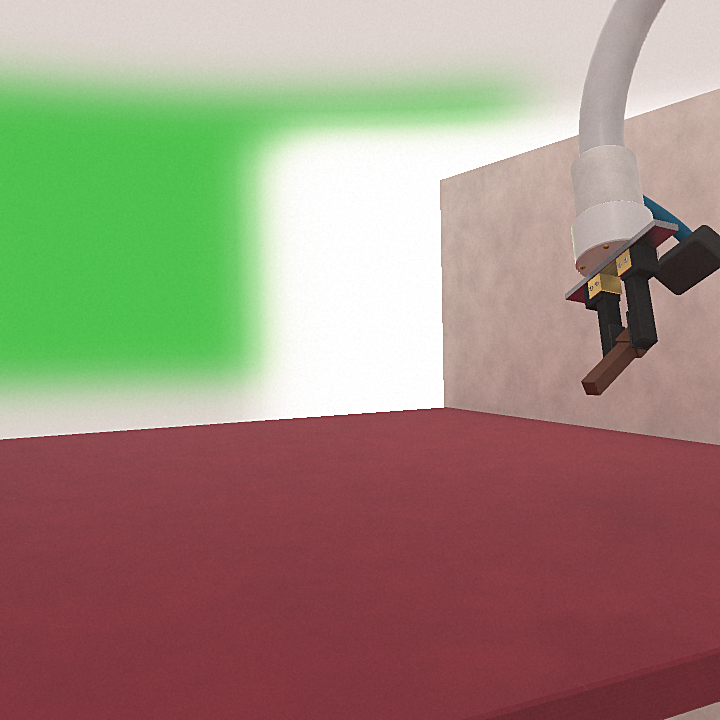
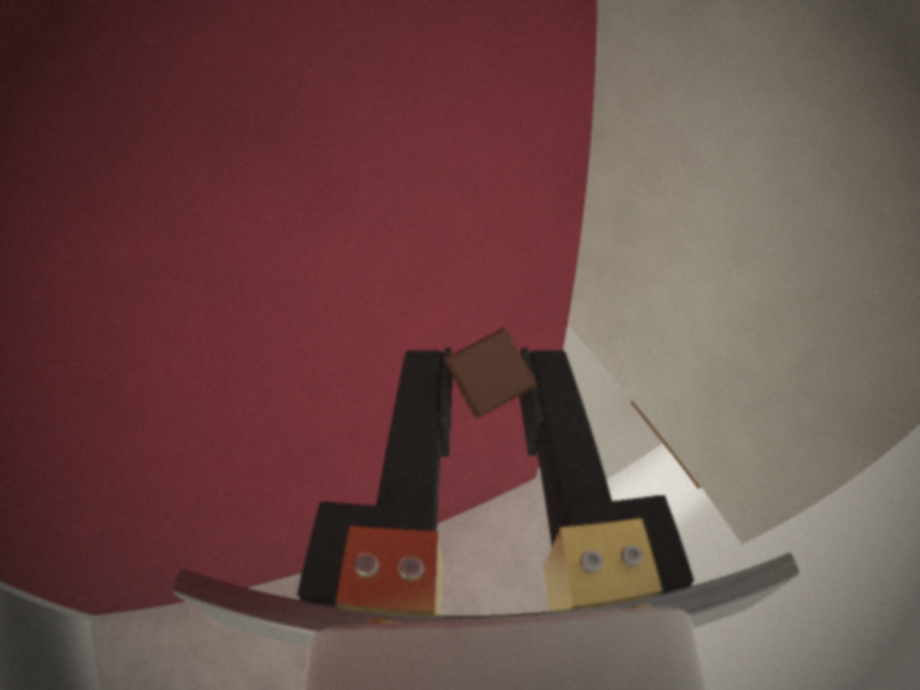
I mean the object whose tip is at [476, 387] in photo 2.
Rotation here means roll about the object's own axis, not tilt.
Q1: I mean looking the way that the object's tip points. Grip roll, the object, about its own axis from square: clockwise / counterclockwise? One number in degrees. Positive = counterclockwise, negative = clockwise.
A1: 28

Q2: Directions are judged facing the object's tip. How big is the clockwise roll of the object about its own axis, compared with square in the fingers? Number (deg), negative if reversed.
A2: 28

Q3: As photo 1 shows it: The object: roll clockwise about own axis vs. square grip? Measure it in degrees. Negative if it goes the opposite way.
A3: 28
